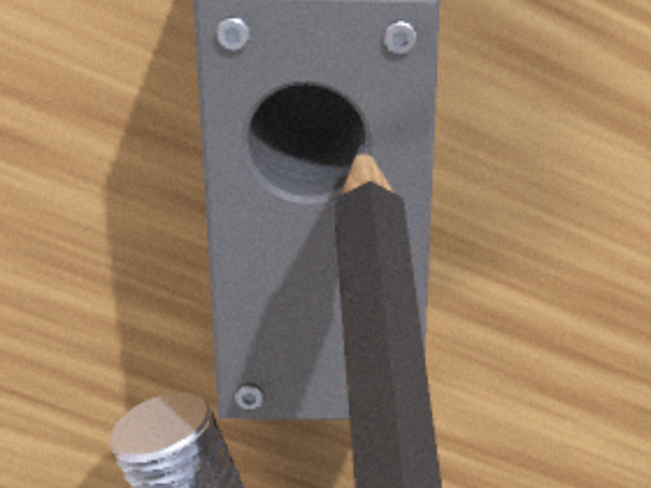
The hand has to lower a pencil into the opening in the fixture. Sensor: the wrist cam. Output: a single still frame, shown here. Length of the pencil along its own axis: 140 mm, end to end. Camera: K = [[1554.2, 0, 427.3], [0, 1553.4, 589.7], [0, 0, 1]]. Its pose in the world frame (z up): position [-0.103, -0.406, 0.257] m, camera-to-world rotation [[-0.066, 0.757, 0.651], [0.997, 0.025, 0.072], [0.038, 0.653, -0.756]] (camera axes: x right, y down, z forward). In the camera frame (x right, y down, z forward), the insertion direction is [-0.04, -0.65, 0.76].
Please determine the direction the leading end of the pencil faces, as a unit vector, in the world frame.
[-0.09, -0.05, -1.00]
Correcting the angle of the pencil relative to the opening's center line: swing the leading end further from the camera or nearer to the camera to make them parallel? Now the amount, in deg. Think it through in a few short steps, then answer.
Leading end at [362, 148]
50 mm back along its center line: [383, 355]
If it were straight, that would be at [364, 326]
The difference has a component of 29.8 px further from the camera
At about 6.93 px/mm, that's 29.8 / 6.93 = 4.3 mm
Its rear end leans asin(4.3 / 50) = 5° that way, so its leading end points nearer to the camera
Answer: 5 deg further
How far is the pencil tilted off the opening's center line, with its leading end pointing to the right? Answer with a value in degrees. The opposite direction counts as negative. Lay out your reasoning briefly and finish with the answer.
Leading end at [362, 148]
50 mm back along its center line: [383, 355]
If it were straight, that would be at [364, 326]
The difference has a component of 20.3 px to the right
At about 8.05 px/mm, that's 20.3 / 8.05 = 2.5 mm
Its rear end leans asin(2.5 / 50) = 3° that way, so its leading end points to the left
Answer: -3
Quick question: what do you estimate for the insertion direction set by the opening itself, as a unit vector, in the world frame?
[0.00, 0.00, -1.00]
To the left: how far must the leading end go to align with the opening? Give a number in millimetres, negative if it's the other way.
8.1
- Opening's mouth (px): [307, 144]
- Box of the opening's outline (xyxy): [247, 87, 366, 198]
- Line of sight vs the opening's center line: 25 deg
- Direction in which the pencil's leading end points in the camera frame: [-0.08, -0.72, 0.69]
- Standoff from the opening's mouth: 1.3 mm
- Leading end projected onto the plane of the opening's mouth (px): [362, 144]
